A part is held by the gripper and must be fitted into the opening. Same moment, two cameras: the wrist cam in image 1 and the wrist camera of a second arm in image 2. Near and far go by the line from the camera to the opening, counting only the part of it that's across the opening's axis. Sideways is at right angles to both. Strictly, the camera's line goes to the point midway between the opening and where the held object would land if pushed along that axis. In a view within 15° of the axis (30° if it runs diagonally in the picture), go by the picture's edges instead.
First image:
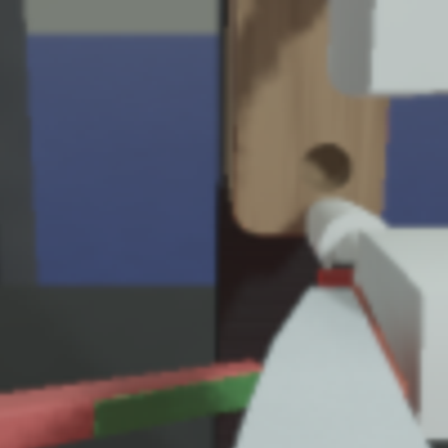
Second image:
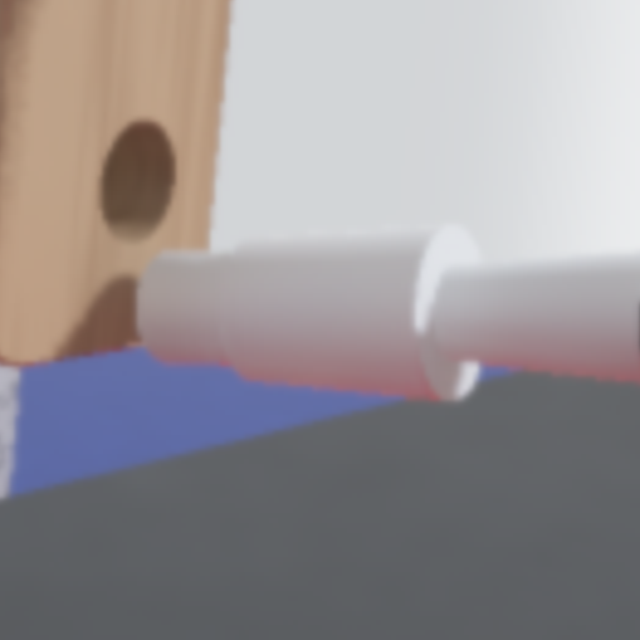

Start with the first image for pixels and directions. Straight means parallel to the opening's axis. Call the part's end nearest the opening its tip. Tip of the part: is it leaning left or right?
Left.
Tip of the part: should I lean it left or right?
Right.
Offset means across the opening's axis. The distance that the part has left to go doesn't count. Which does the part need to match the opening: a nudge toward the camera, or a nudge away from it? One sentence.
It needs a nudge toward the camera.
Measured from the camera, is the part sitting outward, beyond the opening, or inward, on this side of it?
Outward
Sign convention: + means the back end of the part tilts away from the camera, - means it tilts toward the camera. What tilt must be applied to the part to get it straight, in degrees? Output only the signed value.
+6
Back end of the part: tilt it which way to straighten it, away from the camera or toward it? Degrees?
Away from the camera, 6°
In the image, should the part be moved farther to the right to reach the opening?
Yes
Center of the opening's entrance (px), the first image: (326, 168)
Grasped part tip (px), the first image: (328, 220)
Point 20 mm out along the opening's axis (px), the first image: (342, 207)
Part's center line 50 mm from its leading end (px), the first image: (405, 297)
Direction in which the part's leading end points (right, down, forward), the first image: [-0.07, -0.20, 0.98]
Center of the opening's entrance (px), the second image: (138, 181)
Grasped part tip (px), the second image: (164, 306)
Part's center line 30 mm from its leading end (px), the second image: (574, 314)
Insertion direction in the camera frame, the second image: [-0.83, -0.13, 0.54]
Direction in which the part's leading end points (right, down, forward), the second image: [-0.87, 0.02, 0.50]
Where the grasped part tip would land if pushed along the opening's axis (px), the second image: (130, 299)
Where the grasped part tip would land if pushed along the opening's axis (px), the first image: (326, 214)
